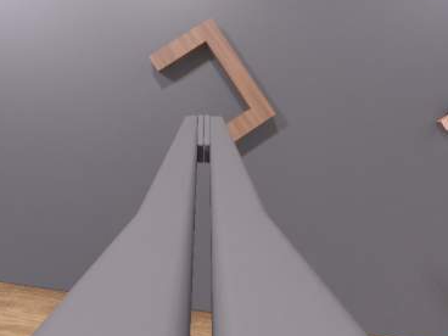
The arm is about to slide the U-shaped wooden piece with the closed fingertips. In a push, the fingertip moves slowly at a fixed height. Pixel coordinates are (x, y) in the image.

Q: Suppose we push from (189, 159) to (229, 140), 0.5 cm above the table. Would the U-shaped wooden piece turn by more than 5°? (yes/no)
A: yes

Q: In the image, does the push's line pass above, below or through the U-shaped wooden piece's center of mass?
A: Below it

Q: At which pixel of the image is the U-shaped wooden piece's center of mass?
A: (219, 80)
